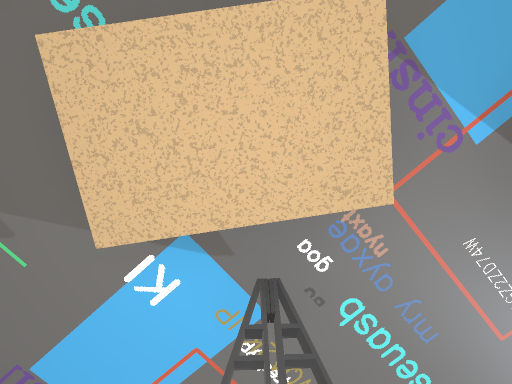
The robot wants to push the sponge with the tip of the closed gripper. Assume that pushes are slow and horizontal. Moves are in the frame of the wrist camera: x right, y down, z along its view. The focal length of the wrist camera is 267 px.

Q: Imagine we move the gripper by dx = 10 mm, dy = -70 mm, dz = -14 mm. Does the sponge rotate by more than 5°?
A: Yes.

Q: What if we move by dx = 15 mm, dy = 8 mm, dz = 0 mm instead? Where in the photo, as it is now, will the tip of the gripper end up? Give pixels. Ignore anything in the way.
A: [299, 300]

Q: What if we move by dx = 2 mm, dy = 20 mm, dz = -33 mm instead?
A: [279, 379]
